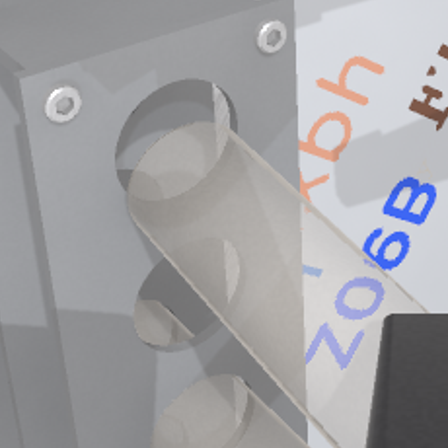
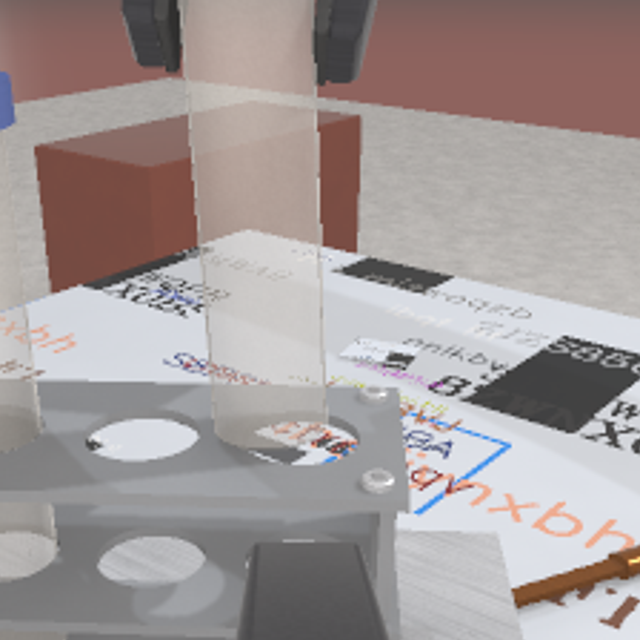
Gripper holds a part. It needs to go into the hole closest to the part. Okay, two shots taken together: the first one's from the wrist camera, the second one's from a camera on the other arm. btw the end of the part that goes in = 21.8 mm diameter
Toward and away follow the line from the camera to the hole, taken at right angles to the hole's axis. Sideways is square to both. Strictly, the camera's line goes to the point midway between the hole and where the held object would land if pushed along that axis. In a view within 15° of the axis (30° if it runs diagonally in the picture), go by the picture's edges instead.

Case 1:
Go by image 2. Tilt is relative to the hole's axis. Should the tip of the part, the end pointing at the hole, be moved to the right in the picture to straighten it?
No

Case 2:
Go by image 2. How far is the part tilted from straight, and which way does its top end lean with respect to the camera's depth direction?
3 degrees, top end away from the camera

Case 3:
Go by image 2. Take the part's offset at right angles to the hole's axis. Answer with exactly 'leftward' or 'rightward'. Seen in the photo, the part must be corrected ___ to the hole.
rightward
